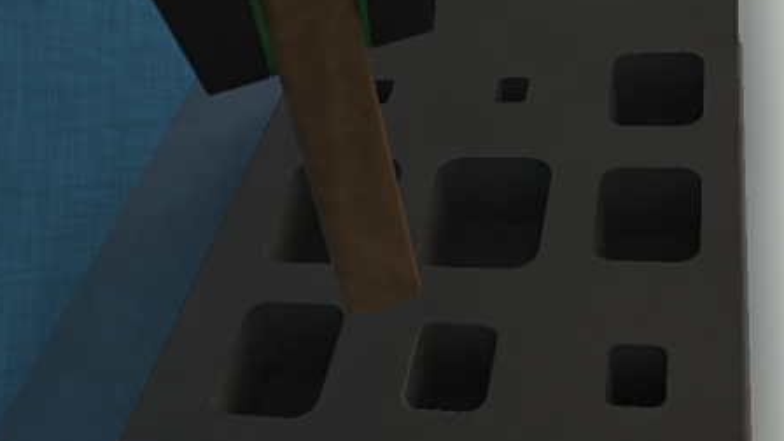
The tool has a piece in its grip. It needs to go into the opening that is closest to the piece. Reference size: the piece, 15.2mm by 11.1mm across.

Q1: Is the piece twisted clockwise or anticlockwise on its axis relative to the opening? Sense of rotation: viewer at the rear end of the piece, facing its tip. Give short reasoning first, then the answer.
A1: Across its tip, its midline runs from [338, 282] to [410, 260]
Matched to the opening, that would run from [338, 270] to [411, 272]
So it's rolled about 27° anticlockwise
Final answer: Anticlockwise
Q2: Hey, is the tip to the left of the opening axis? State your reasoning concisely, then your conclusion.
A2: Tip at [374, 271], opening at [450, 365]
Gap along the axis ≈ 18.1 mm
Pushed straight in, it lands at [396, 355]
Its miss has a component of 50.3 px to the left
Scale that way ≈ 6.55 px/mm
Offset = 50.3 / 6.55 = 7.7 mm
Final answer: Yes
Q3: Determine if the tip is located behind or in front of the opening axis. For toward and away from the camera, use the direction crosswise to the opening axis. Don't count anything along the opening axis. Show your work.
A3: Tip at [374, 271], opening at [450, 365]
Gap along the axis ≈ 18.1 mm
Pushed straight in, it lands at [396, 355]
Its miss has a component of 22.9 px away from the viewer
Scale that way ≈ 4.98 px/mm
Offset = 22.9 / 4.98 = 4.6 mm
Final answer: Behind
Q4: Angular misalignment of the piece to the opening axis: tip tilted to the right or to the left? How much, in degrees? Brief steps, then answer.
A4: Tip at [374, 271]
30 mm back along its center line: [332, 108]
If it were straight, that would be at [332, 108]
The difference has a component of 0.0 px to the left
At about 7.63 px/mm, that's 0.0 / 7.63 = 0.0 mm
Its rear end leans asin(0.0 / 30) = 0° that way
Final answer: 0 deg
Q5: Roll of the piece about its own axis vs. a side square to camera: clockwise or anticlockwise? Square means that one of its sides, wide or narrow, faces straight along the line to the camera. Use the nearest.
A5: Anticlockwise
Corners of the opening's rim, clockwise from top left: [421, 322], [498, 326], [482, 412], [399, 407]
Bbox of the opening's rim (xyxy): [399, 322, 498, 412]
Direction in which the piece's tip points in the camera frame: [0.18, 0.80, 0.57]
